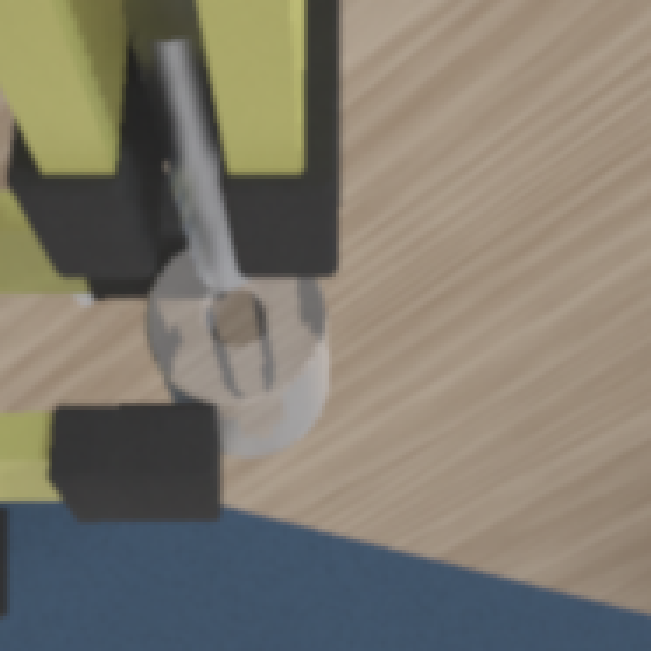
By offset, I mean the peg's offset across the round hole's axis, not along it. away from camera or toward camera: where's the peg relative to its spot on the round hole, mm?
away from camera, 1 mm
